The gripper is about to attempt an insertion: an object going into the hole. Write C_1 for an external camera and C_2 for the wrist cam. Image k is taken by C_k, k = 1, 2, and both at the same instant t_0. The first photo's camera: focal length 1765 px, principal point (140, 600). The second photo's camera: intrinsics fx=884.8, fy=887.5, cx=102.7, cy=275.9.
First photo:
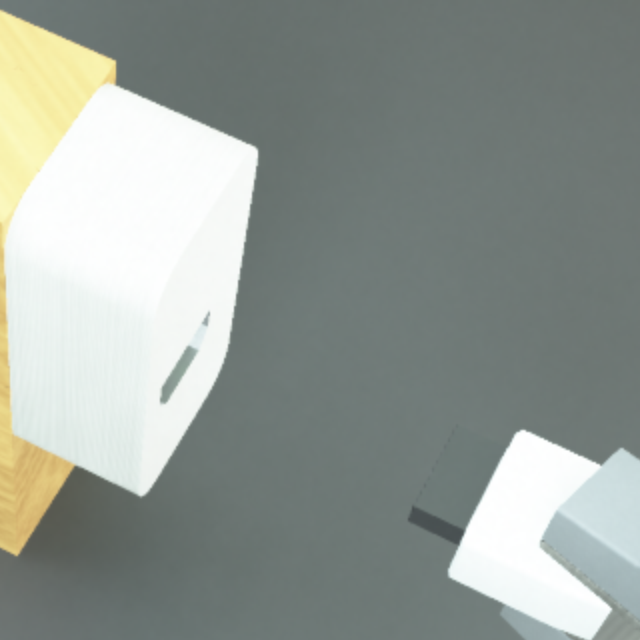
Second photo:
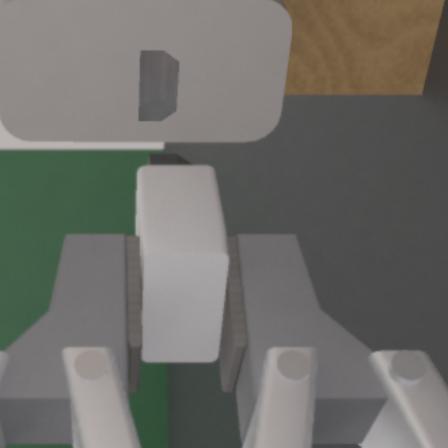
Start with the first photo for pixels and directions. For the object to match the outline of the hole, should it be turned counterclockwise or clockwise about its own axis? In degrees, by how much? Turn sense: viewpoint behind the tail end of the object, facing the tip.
0 degrees
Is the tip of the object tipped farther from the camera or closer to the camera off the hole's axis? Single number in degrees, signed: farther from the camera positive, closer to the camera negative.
0
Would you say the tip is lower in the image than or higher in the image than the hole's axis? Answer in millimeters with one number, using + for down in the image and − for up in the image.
0
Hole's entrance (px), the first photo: (184, 362)
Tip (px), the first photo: (429, 477)
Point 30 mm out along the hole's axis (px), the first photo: (361, 445)
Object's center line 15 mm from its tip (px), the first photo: (522, 520)
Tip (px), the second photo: (170, 192)
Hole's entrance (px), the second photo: (158, 86)
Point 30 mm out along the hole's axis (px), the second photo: (166, 159)
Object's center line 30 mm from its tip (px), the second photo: (182, 303)
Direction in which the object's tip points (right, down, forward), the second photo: [0.00, -0.62, 0.79]
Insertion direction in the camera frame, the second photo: [0.00, -0.62, 0.79]
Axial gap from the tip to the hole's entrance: 41 mm
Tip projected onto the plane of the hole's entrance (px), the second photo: (158, 86)
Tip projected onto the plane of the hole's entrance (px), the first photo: (184, 362)
